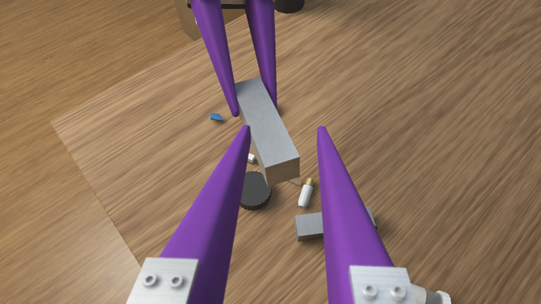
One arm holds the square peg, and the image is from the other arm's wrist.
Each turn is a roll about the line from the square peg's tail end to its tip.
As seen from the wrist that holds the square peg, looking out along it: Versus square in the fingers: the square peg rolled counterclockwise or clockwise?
Clockwise
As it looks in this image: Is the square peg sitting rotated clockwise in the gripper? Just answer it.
No
